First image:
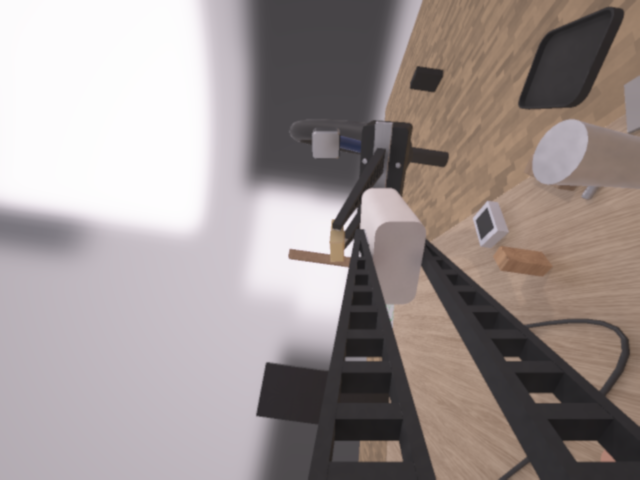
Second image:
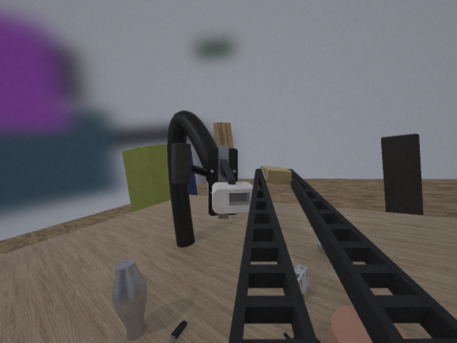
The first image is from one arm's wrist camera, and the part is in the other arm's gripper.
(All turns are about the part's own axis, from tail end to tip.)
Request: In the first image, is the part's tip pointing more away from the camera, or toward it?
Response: toward
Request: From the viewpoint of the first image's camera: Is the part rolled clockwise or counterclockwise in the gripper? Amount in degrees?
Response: counterclockwise, 4 degrees
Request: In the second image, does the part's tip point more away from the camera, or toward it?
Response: away
